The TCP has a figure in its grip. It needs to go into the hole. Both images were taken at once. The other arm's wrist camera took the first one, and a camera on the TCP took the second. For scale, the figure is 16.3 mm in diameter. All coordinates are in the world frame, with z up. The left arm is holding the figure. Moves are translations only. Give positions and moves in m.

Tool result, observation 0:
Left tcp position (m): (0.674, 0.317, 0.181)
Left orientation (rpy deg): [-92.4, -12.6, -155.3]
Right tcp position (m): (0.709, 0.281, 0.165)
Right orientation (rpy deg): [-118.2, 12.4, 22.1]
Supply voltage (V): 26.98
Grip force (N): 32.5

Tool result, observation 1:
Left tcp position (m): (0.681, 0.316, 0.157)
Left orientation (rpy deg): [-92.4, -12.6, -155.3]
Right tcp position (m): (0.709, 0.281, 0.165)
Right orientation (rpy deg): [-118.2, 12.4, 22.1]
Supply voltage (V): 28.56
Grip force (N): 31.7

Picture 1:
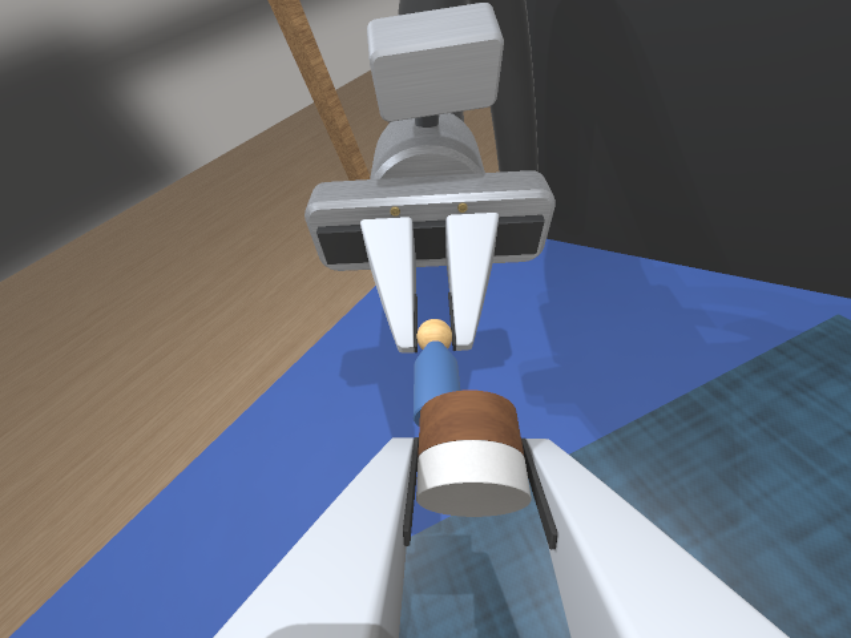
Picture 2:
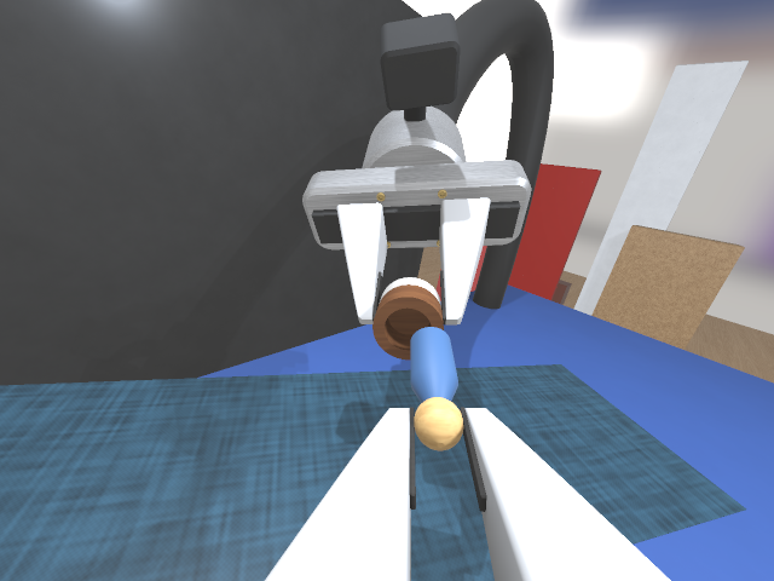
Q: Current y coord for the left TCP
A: 0.316 m
